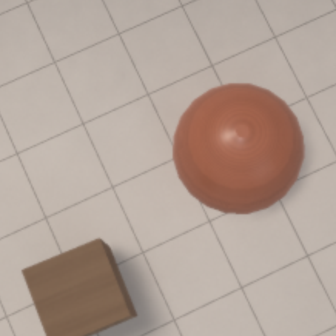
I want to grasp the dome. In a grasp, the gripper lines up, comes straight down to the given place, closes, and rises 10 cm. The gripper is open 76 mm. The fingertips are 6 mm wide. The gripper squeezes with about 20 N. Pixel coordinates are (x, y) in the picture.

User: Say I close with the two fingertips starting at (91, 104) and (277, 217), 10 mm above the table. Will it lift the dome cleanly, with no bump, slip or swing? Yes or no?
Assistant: No
